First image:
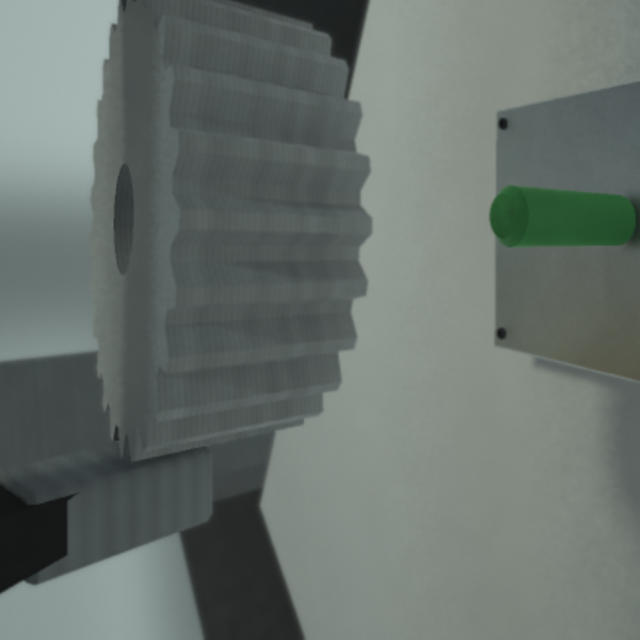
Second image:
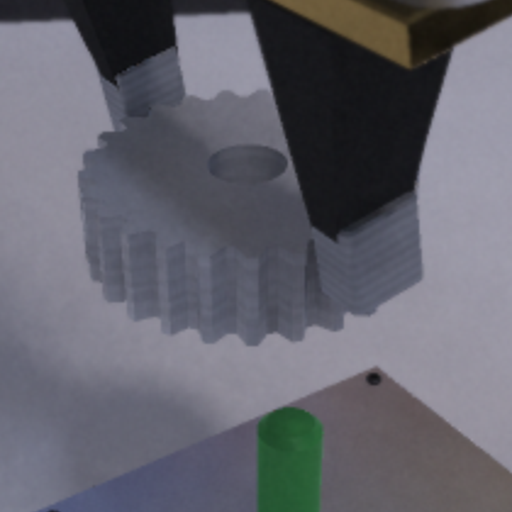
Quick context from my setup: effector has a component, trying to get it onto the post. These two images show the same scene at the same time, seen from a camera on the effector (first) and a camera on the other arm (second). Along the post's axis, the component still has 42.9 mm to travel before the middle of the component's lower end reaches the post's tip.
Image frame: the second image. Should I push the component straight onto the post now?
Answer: No. Shift the component 8.4 mm right and 2.6 mm away from the camera. Then guide it straight on.
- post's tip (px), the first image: (502, 216)
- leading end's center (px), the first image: (282, 224)
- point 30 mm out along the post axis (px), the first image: (353, 210)
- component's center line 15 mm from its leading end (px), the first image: (143, 219)
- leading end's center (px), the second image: (248, 246)
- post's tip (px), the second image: (290, 422)
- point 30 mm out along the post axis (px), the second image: (293, 299)
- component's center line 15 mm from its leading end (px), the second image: (247, 173)
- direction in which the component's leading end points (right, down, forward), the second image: [0.04, 0.79, 0.61]
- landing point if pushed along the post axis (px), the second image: (248, 429)
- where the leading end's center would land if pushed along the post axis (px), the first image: (525, 228)

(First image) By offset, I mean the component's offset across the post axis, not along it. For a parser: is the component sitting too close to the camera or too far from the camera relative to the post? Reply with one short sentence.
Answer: It is too close to the camera.

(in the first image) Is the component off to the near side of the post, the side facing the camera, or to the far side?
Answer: near
